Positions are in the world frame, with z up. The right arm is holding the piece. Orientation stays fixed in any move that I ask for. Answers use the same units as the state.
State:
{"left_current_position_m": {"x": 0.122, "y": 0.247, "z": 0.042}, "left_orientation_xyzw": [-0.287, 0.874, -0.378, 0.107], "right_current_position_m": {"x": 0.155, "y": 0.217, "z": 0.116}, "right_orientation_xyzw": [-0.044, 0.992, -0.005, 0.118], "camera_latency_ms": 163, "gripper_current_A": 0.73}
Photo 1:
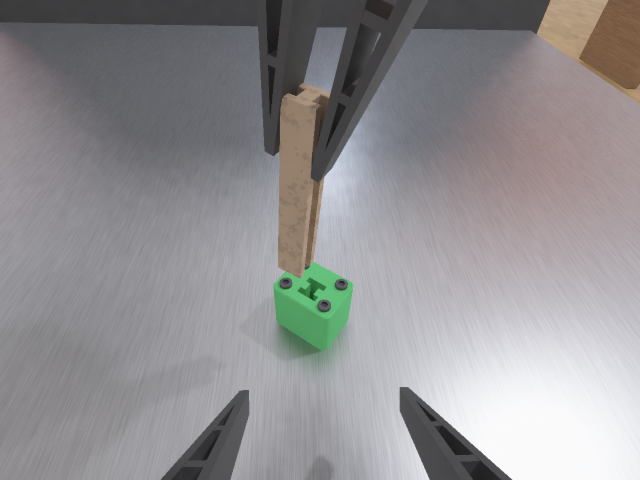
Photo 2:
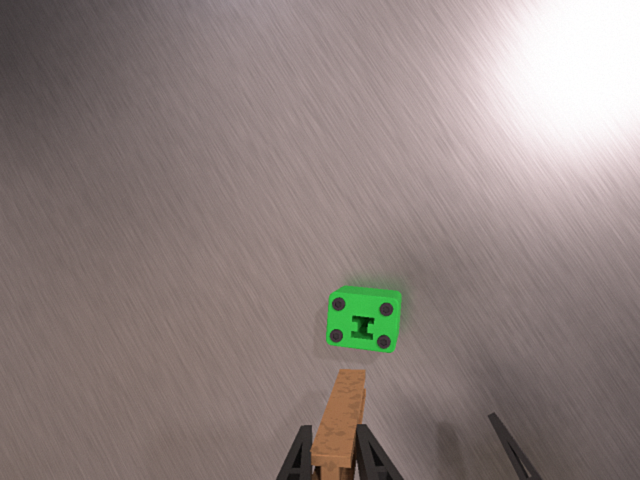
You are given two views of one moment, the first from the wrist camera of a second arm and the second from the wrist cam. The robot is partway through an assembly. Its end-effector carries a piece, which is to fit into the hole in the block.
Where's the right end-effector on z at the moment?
0.116
